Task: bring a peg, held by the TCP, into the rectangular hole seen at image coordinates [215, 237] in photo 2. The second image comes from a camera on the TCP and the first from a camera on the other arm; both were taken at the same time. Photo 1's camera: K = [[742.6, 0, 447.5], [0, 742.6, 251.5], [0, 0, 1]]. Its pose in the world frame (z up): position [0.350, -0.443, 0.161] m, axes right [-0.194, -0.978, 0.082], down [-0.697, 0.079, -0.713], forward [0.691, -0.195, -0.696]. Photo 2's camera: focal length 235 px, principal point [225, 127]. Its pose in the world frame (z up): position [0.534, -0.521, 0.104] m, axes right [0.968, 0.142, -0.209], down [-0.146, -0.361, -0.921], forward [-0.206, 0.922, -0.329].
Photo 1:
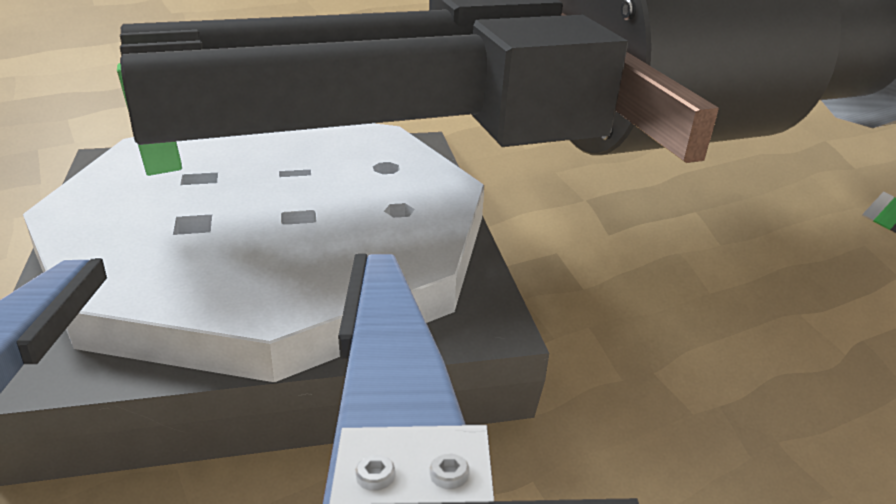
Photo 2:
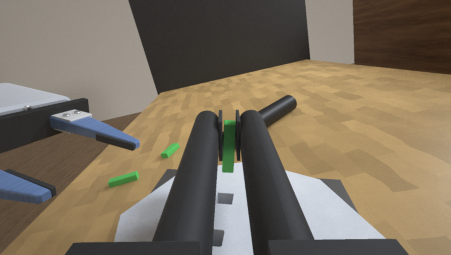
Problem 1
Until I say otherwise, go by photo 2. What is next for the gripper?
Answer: Swing the peg's rear end 3 degrees left and 4 degrees closer to the camera, pivoting on its leading end. Roll it 8 degrees clockwise, as seen from its rear end. Move the peg 7 mm left and 31 mm closer to the camera. Then guide it straight in.
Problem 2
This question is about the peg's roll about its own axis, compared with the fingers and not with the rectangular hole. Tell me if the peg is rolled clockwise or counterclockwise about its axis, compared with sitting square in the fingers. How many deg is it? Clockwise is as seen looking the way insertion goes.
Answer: 0 degrees
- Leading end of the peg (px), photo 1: [164, 168]
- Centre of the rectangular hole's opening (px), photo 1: [298, 217]
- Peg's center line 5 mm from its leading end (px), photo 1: [159, 150]
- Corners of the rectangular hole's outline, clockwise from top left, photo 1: [281, 212], [315, 209], [316, 222], [281, 224]
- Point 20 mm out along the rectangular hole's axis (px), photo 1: [293, 149]
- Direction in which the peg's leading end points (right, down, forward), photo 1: [0.04, 0.85, 0.52]
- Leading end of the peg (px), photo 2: [227, 169]
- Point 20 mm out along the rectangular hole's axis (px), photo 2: [214, 200]
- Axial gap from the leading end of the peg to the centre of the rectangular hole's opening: 16 mm
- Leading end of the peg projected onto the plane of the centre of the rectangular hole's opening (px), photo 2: [228, 193]
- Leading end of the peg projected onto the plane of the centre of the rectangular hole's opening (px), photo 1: [174, 223]
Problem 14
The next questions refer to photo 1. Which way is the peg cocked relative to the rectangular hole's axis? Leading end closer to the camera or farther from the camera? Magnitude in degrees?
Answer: Closer, 3 degrees
